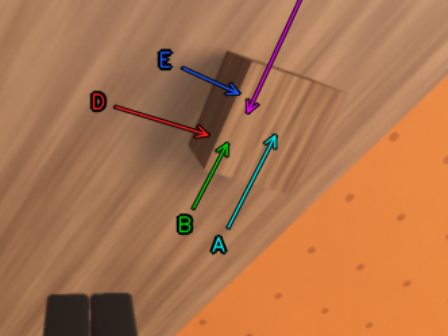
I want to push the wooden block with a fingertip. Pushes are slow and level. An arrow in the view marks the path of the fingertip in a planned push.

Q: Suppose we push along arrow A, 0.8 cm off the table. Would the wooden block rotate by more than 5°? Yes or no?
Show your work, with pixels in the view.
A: The push goes from [228, 227] to [275, 136].
In the view, it goes mostly up.
The center of mass is at [259, 122]. Projected to the push's height, it's at [252, 117].
The push's line passes right of the center of mass.
Pushing up, right of the center of mass, turns it counterclockwise.
Answer: Yes
